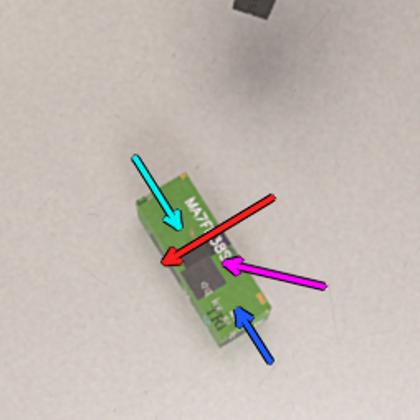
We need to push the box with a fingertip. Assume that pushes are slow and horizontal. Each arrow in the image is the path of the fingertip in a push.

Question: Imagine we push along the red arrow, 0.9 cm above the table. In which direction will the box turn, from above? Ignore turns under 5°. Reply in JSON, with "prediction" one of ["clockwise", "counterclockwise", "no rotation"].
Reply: {"prediction": "counterclockwise"}

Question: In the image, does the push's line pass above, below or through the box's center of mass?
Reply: Above it

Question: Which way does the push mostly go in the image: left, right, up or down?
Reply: left

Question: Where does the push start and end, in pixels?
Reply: From [272, 197] to [165, 262]
